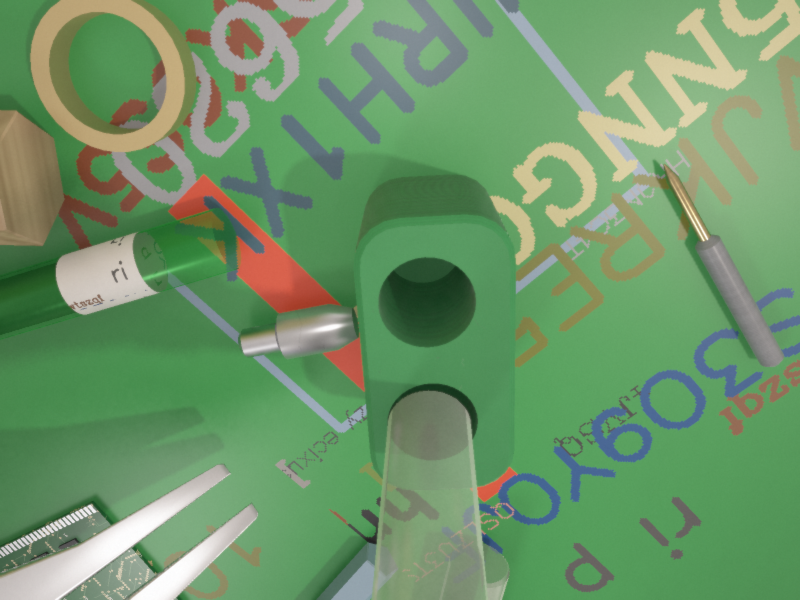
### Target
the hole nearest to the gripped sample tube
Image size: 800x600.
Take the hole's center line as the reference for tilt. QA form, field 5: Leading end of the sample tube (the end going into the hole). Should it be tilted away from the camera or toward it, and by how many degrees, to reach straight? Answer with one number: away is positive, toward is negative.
2°

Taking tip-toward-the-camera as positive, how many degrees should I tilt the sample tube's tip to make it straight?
-2 degrees

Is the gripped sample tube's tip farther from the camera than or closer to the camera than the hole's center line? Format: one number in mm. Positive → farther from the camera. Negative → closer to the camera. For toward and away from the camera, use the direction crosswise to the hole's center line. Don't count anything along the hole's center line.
-0.2

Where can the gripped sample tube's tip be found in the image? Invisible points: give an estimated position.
(429, 423)

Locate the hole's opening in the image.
(432, 422)

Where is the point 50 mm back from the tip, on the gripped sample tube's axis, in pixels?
(429, 572)

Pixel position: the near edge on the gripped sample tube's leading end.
(427, 392)

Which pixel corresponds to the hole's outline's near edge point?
(430, 383)

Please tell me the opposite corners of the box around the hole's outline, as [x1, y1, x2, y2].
[387, 383, 477, 460]

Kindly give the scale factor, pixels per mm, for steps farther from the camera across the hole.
3.2

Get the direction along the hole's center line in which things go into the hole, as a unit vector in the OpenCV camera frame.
[0.01, -0.38, 0.92]

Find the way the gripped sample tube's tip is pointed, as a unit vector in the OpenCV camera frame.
[0.04, -0.42, 0.91]

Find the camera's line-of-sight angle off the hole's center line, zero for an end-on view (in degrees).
33°

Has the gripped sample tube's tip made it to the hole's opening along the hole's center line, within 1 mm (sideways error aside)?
Yes

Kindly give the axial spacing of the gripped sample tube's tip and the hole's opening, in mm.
0.6 mm

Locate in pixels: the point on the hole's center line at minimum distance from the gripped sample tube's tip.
(432, 424)

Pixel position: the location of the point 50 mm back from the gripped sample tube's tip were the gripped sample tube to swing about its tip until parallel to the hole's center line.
(437, 565)

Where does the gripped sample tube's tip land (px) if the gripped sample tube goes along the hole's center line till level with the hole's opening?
(429, 422)
